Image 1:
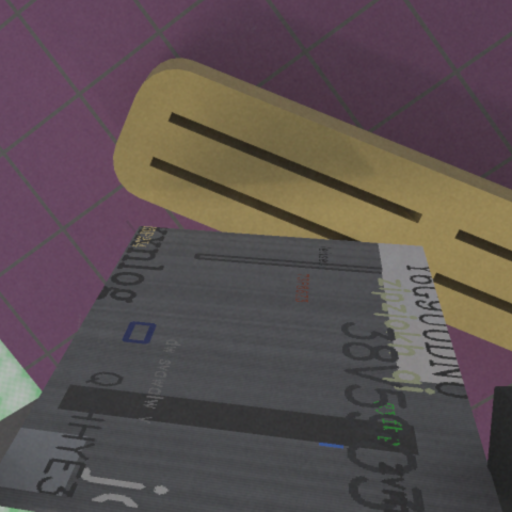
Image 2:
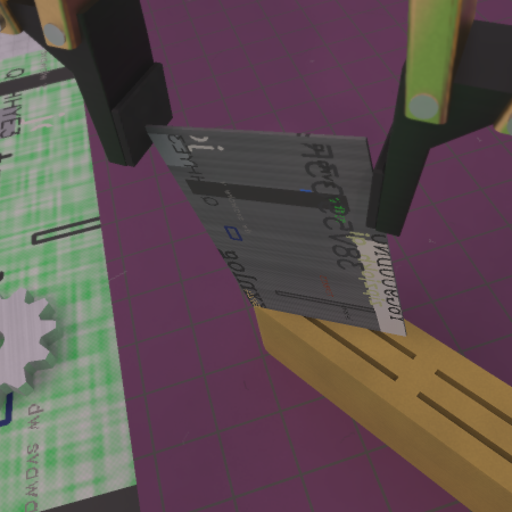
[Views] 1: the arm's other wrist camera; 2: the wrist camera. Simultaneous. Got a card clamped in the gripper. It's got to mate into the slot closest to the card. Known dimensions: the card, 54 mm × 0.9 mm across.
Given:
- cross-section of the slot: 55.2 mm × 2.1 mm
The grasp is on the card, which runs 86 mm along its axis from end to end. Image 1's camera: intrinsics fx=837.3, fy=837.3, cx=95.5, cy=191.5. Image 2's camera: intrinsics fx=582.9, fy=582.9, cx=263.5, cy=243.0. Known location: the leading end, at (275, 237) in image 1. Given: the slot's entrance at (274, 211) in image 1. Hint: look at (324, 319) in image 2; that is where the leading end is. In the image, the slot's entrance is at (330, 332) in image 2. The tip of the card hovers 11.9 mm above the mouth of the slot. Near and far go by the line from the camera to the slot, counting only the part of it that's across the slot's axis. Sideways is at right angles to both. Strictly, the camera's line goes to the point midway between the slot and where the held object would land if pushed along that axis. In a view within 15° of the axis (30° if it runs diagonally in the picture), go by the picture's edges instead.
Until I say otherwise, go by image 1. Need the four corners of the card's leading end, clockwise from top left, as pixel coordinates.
(146, 226), (414, 245), (414, 249), (146, 230)
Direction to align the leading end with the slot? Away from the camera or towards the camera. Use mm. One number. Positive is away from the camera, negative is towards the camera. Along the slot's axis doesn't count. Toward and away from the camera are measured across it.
-1.9
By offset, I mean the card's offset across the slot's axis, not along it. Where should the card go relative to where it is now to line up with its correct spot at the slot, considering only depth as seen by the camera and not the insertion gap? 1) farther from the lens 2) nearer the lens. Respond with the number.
2
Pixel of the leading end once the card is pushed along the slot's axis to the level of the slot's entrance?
(270, 222)
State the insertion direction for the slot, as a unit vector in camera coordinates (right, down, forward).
[0.12, -0.22, 0.97]
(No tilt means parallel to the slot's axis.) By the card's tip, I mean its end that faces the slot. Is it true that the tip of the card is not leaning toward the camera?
No
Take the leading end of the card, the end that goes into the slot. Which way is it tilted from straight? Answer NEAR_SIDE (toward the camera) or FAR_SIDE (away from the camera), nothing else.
NEAR_SIDE
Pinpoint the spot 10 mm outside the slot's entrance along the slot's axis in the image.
(278, 223)
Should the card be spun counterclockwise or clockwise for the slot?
Clockwise
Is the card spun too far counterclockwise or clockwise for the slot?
Counterclockwise
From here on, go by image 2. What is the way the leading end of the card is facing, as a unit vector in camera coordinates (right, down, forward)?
[0.28, 0.57, 0.77]
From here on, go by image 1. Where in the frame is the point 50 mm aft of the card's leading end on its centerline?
(256, 364)
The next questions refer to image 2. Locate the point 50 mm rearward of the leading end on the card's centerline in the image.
(286, 229)
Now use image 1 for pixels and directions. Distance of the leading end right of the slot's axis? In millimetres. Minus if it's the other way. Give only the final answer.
-1.5
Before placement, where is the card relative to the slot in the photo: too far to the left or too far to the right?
It's too far to the left.
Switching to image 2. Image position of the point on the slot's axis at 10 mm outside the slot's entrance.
(329, 317)
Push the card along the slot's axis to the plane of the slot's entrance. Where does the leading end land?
(326, 337)
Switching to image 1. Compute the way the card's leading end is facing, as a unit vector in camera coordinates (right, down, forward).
[0.25, -0.31, 0.92]
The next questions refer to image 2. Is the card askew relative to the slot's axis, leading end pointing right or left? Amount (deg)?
Right, 9°
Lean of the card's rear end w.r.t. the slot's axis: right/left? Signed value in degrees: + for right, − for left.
-9
